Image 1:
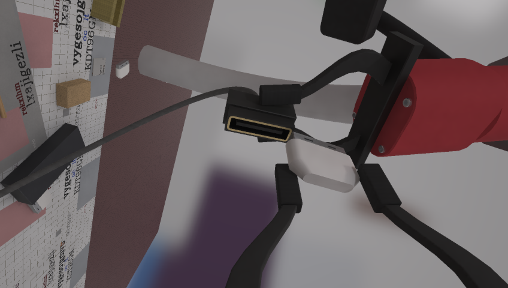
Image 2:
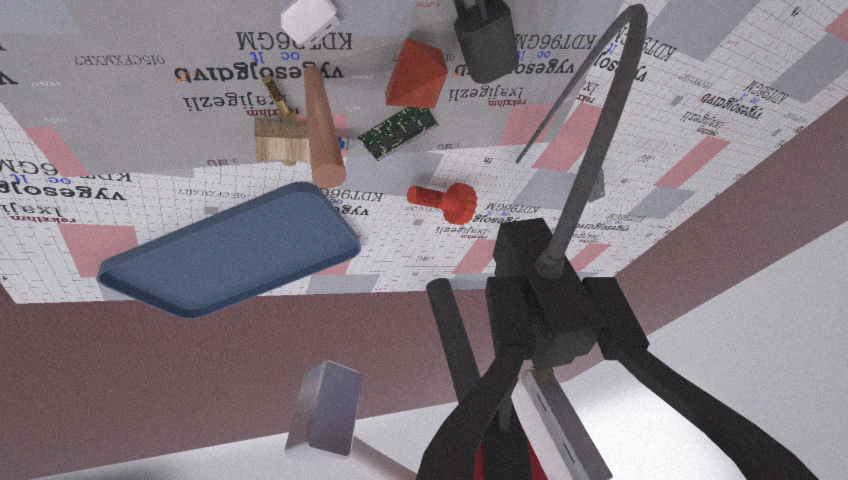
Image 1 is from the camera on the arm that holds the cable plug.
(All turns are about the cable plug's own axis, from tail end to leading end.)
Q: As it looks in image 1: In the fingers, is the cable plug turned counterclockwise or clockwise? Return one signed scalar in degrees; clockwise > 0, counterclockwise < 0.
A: 21
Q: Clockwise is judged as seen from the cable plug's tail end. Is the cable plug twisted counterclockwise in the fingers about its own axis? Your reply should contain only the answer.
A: No
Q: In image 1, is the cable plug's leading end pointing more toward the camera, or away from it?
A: Away
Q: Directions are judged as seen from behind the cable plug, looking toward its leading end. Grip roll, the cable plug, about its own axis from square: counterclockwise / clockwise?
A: Clockwise
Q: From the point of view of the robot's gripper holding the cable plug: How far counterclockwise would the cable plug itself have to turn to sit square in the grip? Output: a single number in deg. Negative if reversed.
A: 21
